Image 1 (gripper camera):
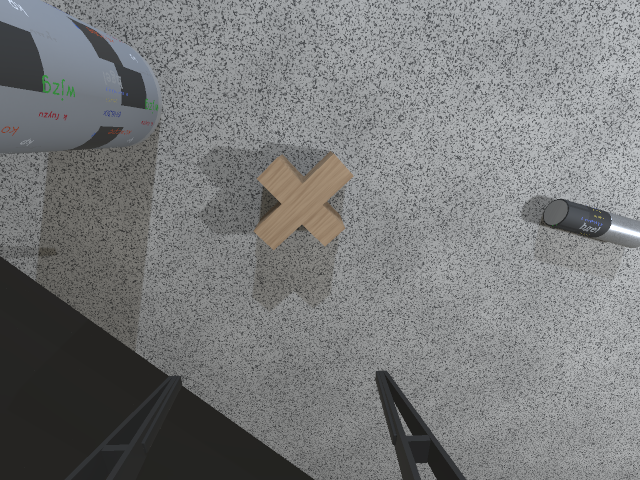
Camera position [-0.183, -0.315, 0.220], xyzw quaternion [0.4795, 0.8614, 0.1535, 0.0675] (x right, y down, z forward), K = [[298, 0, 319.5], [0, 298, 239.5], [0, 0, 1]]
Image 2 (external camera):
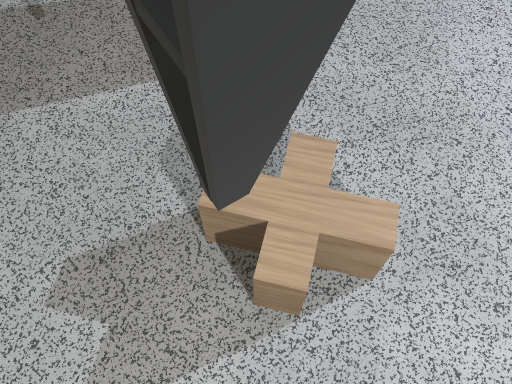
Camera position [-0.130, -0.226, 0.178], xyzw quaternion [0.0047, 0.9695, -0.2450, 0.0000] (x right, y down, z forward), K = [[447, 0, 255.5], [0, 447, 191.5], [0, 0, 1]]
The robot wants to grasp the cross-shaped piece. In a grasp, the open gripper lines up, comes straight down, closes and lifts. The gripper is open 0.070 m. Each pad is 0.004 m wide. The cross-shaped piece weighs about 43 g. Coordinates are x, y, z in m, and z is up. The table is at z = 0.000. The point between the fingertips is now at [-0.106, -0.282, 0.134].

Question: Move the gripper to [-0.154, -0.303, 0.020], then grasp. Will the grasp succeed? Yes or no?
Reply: Yes

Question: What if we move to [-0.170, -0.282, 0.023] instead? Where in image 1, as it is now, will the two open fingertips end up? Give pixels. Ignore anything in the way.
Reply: [290, 182] and [396, 181]

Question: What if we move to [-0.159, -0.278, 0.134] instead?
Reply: [260, 272] and [478, 268]

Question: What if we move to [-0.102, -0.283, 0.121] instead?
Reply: [185, 362] and [359, 357]
